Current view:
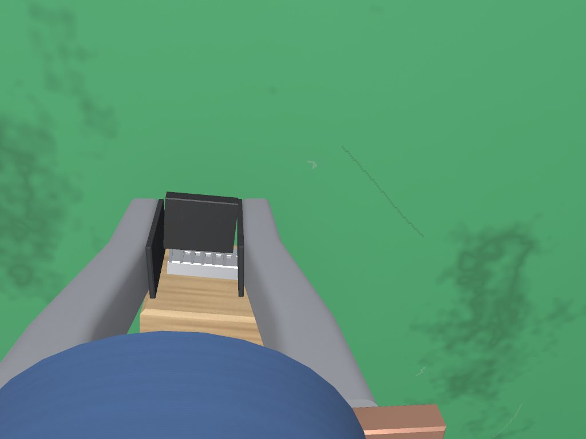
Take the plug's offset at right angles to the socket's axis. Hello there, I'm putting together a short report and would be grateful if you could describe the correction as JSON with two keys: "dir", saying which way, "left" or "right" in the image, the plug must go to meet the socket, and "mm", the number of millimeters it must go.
{"dir": "right", "mm": 5}

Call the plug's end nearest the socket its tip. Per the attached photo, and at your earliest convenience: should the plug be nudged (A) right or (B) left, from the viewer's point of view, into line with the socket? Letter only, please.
A

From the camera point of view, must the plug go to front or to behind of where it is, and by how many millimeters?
To behind, 7 mm
